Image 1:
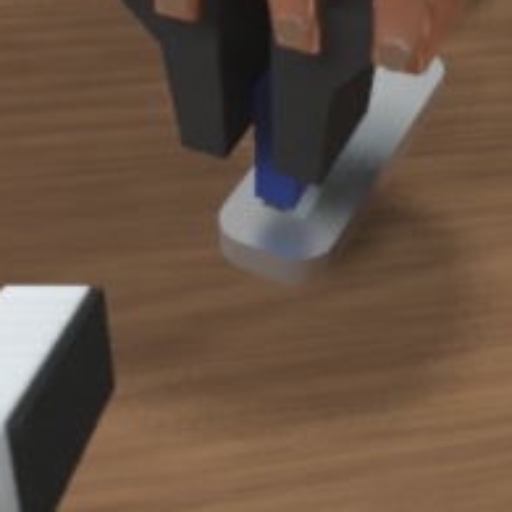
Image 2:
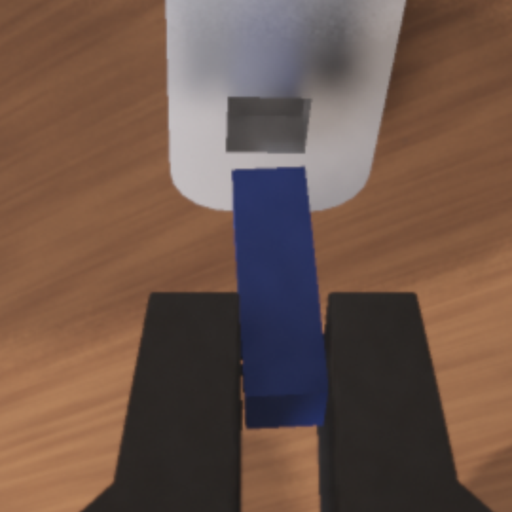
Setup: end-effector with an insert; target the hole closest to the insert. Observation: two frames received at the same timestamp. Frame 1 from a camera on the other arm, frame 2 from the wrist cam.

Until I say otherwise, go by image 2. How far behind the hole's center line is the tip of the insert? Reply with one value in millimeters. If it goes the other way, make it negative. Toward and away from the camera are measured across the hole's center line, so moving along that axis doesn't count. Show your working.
Image 2: leading end at [268, 189], hole at [267, 126]
Image 1: leading end at [283, 189], hole at [292, 197]
Let g be the gap along the axis, d the offset away from image 2's camera, and s the offset to the right in image 2
s ≈ -0.2 mm
In image 2 it looks 6.9 mm out along the axis: 0.73 g + 0.69 d = 6.9
In image 1 it looks 1.4 mm out along the axis: 0.72 g - 0.65 d - 0.26 s = 1.4
Solving: g = 5.6 mm, d = 4.1 mm
So: 4.1

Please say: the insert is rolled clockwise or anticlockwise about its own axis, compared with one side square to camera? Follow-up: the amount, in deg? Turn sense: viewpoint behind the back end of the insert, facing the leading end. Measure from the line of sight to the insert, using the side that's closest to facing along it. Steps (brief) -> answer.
Across its leading end, its midline runs from [232, 191] to [303, 188]
Square to the camera, that would run from [232, 192] to [303, 186]
So it's rolled about 3° clockwise
So: Clockwise, 3°

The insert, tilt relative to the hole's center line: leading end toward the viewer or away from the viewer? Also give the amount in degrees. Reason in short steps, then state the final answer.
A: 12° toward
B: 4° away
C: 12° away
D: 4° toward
If it were straight, the insert would be seen about 50° from end-on
It's seen about 54° from end-on
Its back end leans 54 - 50 = 4° away from the viewer, so its leading end points toward the viewer
So: D

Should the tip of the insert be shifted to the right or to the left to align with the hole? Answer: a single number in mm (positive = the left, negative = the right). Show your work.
Leading end at [268, 189], hole at [267, 126]
Gap along the axis ≈ 5.6 mm
Pushed straight in, it lands at [266, 151]
Its miss has a component of 1.8 px to the left
Scale that way ≈ 9.17 px/mm
Offset = 1.8 / 9.17 = 0.2 mm
So: -0.2
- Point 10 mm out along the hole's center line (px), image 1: [292, 157]
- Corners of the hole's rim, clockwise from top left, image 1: [282, 175], [323, 190], [303, 219], [261, 204]
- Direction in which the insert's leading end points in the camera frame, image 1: [-0.09, 0.61, 0.79]
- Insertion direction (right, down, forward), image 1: [-0.07, 0.66, 0.75]
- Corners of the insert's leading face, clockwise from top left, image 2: [231, 169], [305, 166], [302, 208], [232, 212]
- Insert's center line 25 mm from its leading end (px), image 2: [284, 402]
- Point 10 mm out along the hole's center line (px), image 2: [270, 197]
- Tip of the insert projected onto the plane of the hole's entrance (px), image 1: [283, 210]

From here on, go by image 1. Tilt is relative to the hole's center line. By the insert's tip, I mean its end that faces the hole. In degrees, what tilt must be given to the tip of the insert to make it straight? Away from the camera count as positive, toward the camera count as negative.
-4°

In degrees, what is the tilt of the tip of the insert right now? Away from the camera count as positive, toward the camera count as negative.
+4°

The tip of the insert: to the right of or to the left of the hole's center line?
Left
